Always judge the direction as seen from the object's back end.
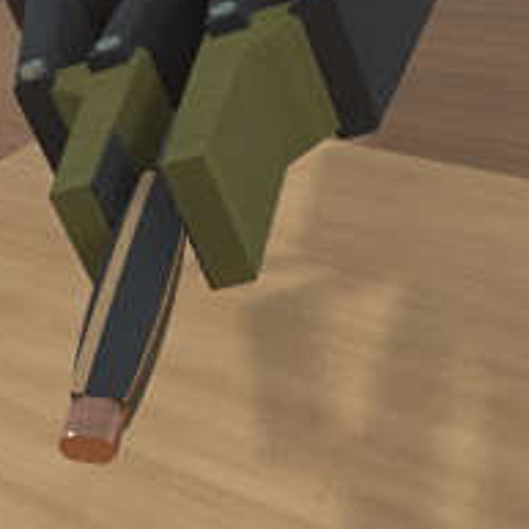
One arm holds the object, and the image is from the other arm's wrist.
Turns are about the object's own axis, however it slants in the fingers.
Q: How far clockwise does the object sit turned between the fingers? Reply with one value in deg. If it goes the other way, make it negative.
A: -22.4
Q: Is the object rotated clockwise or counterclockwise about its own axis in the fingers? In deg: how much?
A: Counterclockwise, 22.4°
